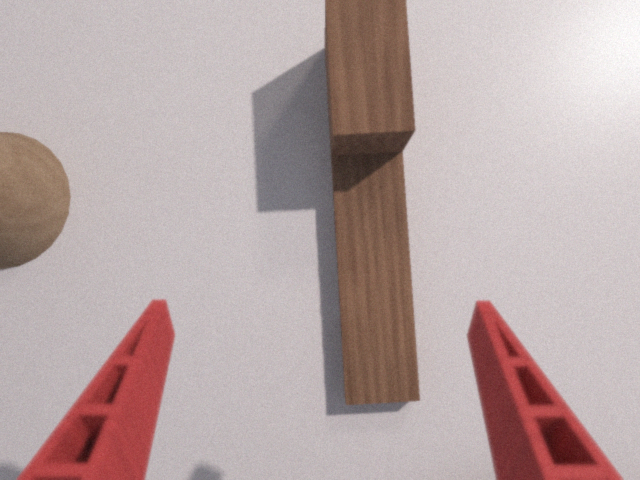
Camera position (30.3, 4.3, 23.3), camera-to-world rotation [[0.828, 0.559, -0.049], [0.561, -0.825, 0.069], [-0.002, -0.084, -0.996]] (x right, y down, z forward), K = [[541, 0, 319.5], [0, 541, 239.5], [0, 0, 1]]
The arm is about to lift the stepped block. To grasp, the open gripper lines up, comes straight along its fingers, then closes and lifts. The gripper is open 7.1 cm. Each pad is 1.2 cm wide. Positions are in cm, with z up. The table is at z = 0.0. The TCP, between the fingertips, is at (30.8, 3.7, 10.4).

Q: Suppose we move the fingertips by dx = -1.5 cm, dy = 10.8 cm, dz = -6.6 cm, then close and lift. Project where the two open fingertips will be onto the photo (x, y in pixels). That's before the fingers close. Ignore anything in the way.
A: (354, 41) and (545, 41)

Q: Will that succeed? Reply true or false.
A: false
